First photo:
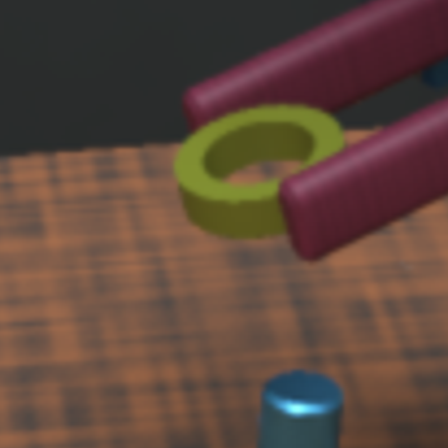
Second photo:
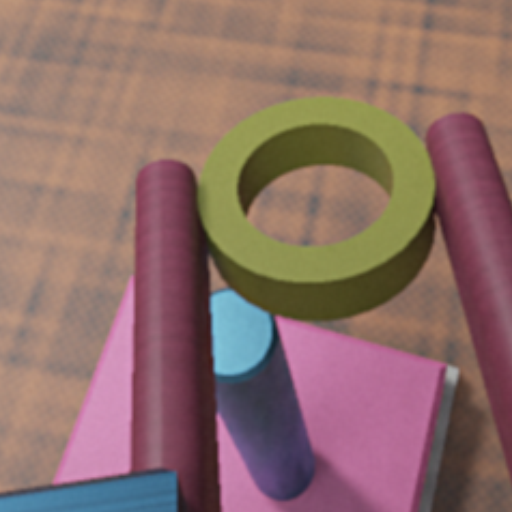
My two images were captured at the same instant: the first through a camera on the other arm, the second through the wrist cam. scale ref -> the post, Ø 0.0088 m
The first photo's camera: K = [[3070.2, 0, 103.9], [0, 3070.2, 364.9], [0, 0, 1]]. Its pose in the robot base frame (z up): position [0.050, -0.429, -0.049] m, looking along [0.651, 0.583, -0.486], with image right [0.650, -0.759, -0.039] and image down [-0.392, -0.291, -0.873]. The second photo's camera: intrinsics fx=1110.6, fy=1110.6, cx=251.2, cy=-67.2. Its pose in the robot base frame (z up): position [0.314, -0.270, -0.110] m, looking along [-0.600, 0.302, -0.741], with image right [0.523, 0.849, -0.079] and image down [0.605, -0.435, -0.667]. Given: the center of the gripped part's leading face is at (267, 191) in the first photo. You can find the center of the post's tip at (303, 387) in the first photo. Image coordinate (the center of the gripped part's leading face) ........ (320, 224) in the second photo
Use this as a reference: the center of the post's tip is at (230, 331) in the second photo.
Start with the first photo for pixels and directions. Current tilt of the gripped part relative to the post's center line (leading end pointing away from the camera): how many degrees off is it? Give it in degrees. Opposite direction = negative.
+8

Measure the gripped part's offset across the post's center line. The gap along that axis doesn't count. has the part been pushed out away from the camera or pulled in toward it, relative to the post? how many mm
pushed out away from the camera, 8 mm

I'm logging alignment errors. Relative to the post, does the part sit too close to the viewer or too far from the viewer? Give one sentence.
It sits too far from the viewer.

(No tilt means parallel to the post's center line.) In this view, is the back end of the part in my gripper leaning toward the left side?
Yes

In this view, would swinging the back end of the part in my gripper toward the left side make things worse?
Yes

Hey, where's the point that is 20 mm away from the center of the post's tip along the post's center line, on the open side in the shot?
(320, 218)

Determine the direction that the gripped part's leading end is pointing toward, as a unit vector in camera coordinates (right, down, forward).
[0.21, 0.79, 0.57]

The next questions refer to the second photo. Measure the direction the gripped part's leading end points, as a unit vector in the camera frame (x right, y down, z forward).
[0.13, 0.80, 0.59]

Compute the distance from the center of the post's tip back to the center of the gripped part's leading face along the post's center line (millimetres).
19 mm

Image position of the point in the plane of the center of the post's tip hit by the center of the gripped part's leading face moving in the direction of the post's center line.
(332, 303)

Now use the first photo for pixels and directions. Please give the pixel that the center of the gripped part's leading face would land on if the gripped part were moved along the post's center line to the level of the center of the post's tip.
(253, 347)

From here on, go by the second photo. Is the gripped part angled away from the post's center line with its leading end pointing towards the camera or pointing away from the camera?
towards

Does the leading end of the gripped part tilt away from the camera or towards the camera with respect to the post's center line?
towards
